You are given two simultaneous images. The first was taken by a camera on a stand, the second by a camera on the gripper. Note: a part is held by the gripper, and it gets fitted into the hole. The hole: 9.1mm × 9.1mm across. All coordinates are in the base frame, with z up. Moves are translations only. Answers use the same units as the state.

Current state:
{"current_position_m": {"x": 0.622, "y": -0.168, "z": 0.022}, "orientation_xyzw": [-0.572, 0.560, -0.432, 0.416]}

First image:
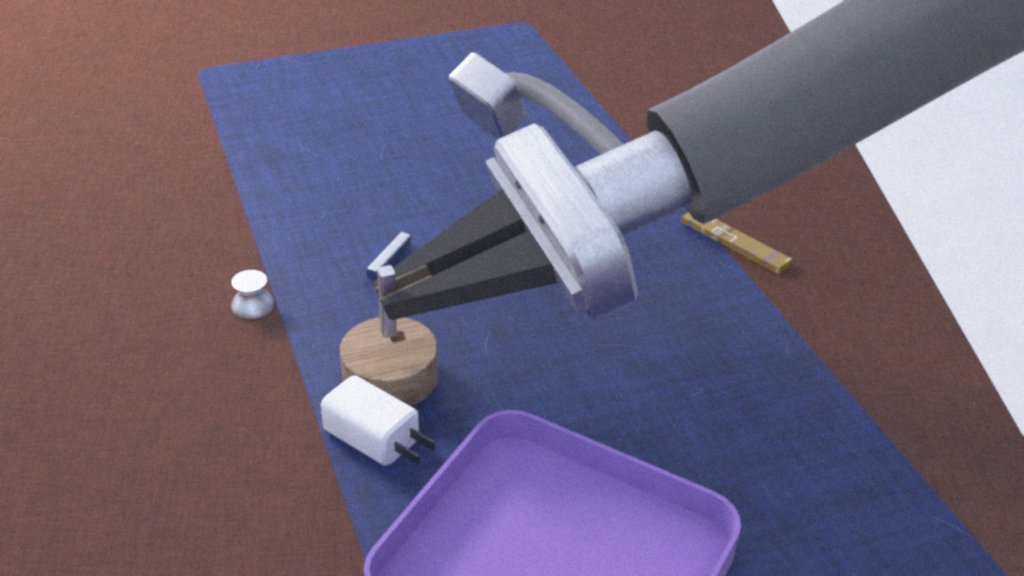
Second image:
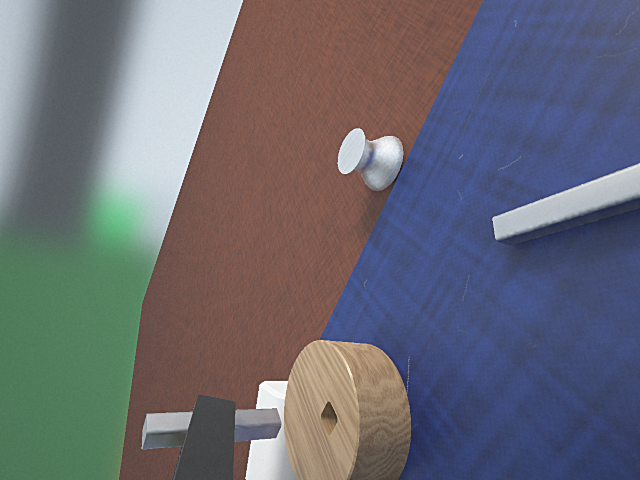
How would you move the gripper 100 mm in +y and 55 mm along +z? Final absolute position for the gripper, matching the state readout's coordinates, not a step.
{"x": 0.622, "y": -0.068, "z": 0.077}
